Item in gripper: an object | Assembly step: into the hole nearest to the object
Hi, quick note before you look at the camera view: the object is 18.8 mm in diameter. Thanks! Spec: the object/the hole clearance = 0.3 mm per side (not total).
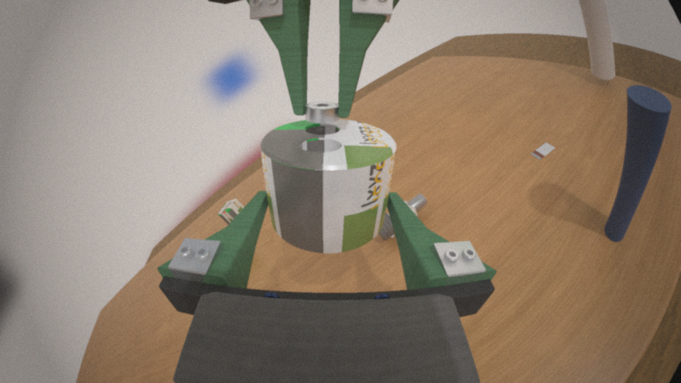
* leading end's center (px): (322, 118)
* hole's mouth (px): (322, 128)
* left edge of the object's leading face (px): (305, 118)
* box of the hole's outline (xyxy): [305, 123, 339, 134]
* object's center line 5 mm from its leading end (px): (322, 109)
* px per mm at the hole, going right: 1.8
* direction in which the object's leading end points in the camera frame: [-0.02, 0.84, 0.55]
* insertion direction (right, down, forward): [-0.02, 0.84, 0.55]
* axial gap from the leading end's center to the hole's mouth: 6.0 mm
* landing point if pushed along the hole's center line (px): (322, 128)
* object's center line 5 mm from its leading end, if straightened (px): (322, 109)
